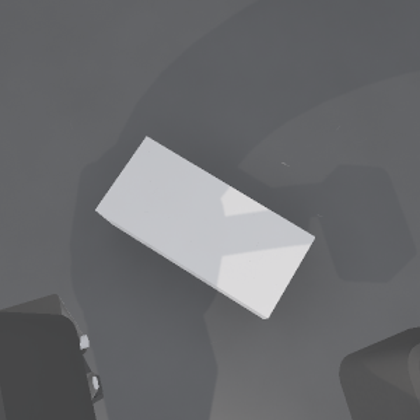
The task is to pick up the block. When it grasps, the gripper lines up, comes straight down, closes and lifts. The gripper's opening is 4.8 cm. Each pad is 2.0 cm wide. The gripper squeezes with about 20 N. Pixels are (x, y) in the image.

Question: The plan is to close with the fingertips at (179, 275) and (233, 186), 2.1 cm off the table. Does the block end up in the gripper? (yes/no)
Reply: yes
